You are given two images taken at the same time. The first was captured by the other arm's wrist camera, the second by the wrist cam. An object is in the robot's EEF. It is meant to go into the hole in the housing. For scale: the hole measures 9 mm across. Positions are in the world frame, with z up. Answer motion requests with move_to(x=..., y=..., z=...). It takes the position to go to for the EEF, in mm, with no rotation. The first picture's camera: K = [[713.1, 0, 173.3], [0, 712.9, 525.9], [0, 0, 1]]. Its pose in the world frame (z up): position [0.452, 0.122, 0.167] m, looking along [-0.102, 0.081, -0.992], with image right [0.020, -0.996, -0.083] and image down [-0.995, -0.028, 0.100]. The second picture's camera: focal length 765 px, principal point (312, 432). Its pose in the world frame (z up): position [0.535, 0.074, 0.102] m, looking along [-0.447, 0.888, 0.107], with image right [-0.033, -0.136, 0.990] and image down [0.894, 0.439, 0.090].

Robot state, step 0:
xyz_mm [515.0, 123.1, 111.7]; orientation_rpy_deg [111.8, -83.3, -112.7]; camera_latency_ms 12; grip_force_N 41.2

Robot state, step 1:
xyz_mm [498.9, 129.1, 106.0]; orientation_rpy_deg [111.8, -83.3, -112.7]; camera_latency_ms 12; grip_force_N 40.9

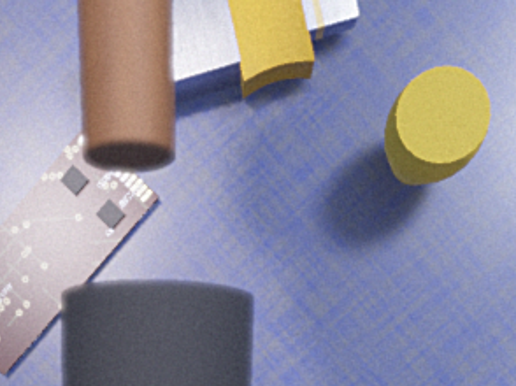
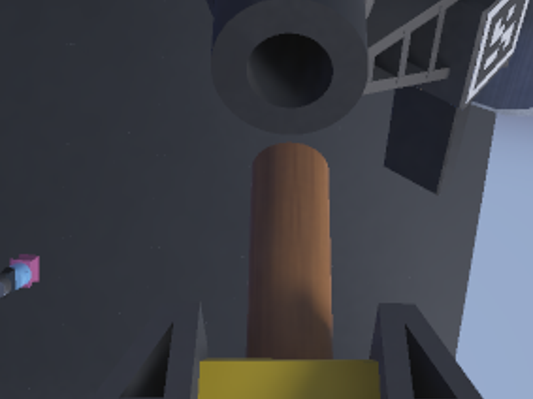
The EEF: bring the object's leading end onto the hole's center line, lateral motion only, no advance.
move_to(x=498.9, y=126.6, z=105.7)

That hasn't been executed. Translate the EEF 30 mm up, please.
move_to(x=498.9, y=129.1, z=136.0)
